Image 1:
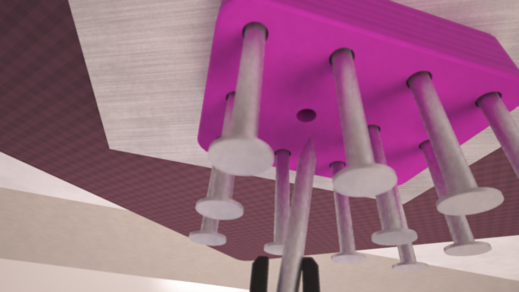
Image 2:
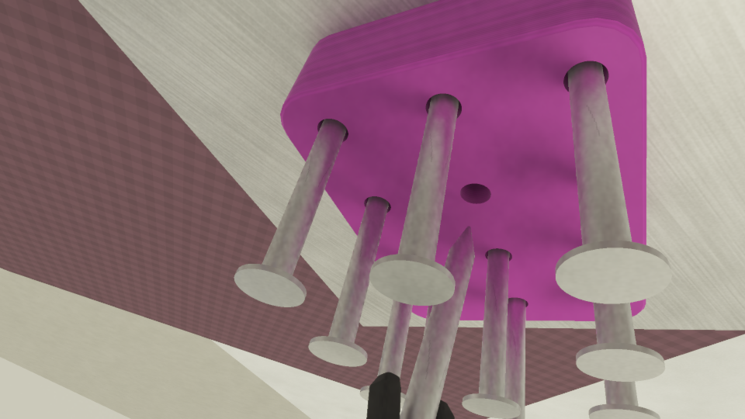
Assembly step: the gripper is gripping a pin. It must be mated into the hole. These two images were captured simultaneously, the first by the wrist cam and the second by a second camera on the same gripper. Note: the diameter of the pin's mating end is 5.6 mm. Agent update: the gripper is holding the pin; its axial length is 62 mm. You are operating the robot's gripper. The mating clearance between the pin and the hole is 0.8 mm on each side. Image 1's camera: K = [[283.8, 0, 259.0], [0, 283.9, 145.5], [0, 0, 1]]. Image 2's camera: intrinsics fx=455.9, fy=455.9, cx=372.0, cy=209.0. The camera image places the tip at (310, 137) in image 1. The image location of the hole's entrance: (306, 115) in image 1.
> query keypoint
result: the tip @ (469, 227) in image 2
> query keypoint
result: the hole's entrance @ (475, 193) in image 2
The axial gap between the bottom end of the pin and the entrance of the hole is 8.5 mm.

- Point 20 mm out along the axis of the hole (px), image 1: (308, 162)
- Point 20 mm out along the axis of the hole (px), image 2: (468, 264)
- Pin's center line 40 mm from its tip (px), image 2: (424, 390)
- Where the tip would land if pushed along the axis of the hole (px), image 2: (471, 199)
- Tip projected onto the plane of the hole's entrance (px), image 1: (309, 118)
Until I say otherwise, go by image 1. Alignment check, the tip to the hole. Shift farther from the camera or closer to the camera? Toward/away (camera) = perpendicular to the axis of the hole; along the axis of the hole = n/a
Closer
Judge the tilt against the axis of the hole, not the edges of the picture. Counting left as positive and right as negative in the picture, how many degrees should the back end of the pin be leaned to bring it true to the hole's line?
-9°
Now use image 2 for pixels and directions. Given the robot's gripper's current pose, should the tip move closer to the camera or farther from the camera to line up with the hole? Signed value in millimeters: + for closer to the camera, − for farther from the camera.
2.1
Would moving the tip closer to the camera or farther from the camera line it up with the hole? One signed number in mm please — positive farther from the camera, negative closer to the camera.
-2.1
